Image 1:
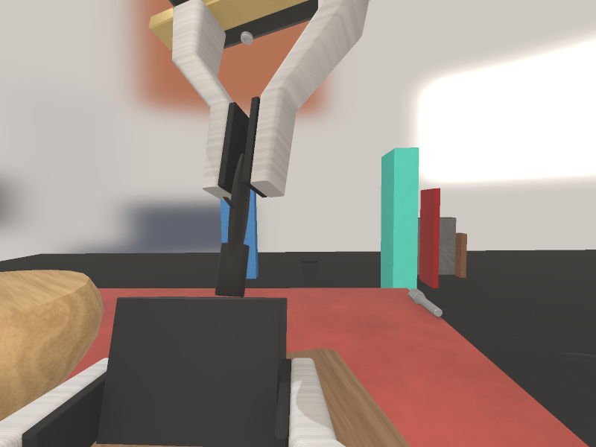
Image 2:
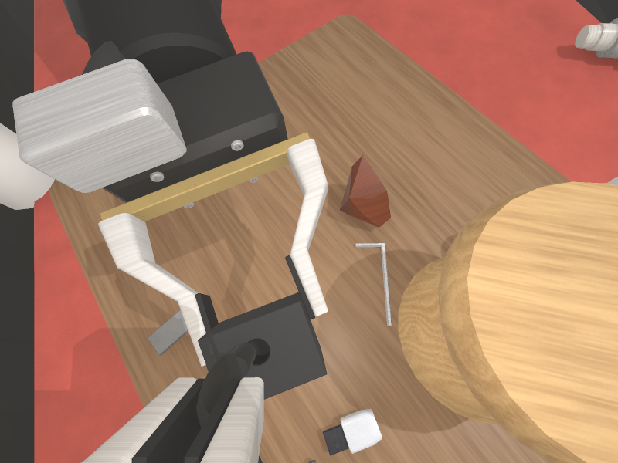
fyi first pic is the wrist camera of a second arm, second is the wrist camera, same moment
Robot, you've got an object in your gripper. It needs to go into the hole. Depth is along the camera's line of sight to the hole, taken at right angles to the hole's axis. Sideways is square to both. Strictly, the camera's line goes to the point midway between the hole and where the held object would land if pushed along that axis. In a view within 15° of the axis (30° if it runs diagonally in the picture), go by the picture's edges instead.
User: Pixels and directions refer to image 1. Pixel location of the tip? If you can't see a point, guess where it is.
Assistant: (229, 296)
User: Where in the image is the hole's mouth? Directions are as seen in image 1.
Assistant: (216, 297)
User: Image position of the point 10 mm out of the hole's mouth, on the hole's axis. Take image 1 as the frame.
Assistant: (219, 256)
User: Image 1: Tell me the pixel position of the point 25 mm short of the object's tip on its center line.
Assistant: (241, 198)
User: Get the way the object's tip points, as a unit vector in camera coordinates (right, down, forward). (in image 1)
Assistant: [-0.06, 0.96, -0.26]
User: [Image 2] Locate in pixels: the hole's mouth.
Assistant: (256, 352)
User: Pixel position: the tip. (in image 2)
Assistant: (245, 353)
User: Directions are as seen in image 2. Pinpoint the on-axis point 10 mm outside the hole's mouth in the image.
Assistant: (251, 363)
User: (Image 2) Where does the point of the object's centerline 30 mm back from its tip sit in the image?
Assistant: (214, 404)
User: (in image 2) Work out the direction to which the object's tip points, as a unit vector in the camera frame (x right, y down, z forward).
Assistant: [0.01, 0.03, 1.00]
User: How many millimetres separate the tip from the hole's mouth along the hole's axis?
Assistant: 0.4 mm
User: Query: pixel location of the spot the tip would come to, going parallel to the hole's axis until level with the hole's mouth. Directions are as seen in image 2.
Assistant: (245, 352)
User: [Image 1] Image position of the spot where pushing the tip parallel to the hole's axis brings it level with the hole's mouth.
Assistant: (229, 297)
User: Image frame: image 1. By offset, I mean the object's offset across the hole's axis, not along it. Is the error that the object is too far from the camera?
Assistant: No
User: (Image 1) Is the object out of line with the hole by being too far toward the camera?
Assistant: Yes
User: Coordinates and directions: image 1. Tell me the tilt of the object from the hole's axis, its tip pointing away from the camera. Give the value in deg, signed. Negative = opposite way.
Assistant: -1.2
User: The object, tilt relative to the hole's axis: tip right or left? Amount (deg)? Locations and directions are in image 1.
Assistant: Left, 3.4 degrees
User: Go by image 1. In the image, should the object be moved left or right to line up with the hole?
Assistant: Left
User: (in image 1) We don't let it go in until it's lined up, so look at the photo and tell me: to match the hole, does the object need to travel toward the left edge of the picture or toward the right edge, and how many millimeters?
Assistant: Toward the left edge, 3.0 mm
